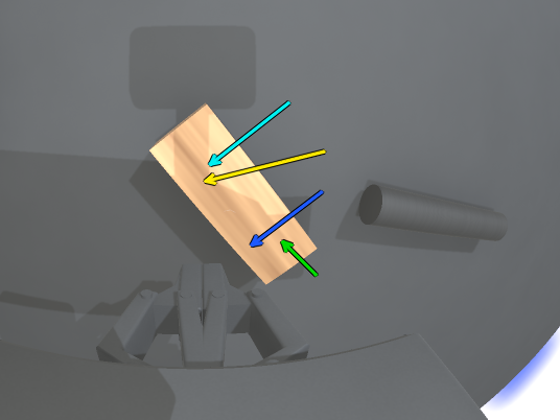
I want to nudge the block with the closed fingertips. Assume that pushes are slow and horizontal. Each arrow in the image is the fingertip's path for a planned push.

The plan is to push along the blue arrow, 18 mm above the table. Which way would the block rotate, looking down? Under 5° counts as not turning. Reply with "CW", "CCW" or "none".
CW

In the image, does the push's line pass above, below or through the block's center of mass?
Below it

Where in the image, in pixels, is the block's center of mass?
[237, 196]

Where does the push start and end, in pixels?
From [321, 192] to [252, 244]
